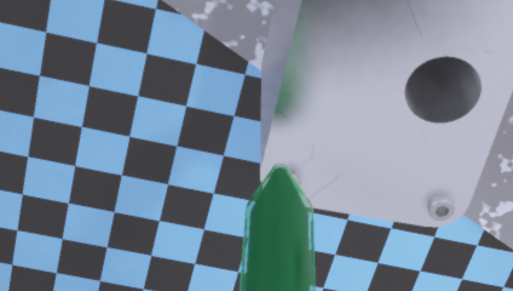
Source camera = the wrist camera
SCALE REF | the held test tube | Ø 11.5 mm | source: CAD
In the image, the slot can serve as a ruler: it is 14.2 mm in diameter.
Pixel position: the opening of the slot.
(443, 90)
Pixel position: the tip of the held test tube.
(280, 169)
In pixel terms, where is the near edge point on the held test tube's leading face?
(278, 163)
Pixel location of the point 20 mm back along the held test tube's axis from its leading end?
(278, 258)
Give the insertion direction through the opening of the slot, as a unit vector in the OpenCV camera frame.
[0.00, -0.40, 0.92]
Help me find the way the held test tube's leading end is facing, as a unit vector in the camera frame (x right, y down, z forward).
[0.03, -0.52, 0.85]
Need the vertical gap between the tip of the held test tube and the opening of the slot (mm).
9 mm
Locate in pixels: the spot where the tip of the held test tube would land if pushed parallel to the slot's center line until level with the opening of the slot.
(279, 141)
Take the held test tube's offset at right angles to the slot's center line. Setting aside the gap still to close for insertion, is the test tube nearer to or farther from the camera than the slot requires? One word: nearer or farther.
farther
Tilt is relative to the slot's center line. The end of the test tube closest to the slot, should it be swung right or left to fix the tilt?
It should be swung left.
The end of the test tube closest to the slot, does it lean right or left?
It leans right.
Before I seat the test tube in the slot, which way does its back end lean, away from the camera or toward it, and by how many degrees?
Away from the camera, by 7 degrees.
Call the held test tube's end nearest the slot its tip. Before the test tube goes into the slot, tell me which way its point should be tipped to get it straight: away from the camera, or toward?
Away
